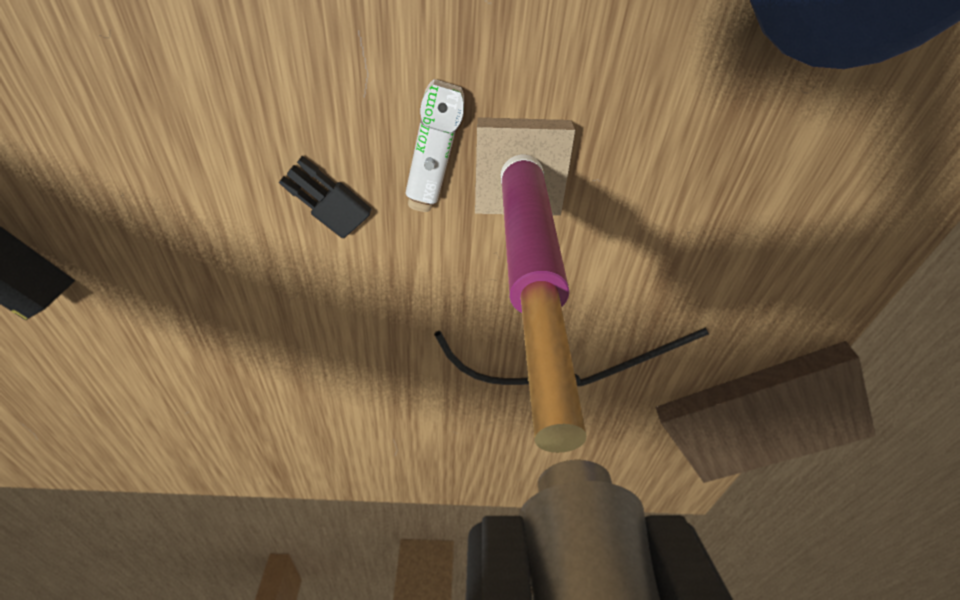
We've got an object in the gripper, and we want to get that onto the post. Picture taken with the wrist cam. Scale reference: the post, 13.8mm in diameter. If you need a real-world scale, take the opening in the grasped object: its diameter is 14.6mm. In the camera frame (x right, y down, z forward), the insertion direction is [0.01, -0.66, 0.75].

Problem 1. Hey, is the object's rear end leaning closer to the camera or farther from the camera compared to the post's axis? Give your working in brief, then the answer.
If it were straight, the object would be seen about 63° from end-on
It's seen about 57° from end-on
Its rear end leans 63 - 57 = 6° closer to the camera, so its leading end points farther from the camera
Answer: Closer

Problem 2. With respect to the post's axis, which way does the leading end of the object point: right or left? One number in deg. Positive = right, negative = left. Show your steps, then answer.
Leading end at (573, 481)
20 mm back along its center line: (588, 565)
If it were straight, that would be at (587, 569)
The difference has a component of 1.7 px right
At about 4.77 px/mm, that's 1.7 / 4.77 = 0.4 mm
Its rear end leans asin(0.4 / 20) = 1° that way, so its leading end points left
Answer: -1

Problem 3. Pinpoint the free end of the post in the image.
(560, 438)

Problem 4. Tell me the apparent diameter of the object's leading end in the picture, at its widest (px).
73

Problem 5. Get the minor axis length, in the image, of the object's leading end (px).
42

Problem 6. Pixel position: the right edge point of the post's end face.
(586, 435)

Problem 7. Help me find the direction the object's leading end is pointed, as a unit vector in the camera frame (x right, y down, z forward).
[0.01, -0.58, 0.82]

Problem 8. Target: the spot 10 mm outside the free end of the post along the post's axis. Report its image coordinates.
(565, 473)

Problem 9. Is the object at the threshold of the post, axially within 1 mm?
No

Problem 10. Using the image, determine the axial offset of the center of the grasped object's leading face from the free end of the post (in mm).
12.0

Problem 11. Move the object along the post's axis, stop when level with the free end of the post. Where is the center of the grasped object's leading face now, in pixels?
(566, 438)

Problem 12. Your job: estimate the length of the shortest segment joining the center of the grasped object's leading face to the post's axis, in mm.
1.7
